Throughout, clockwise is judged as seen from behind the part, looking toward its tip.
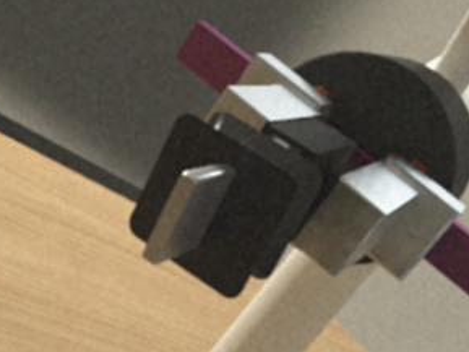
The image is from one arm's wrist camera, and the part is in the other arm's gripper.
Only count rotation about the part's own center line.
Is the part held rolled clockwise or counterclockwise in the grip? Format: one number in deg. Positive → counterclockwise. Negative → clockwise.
-8

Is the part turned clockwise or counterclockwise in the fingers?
Clockwise
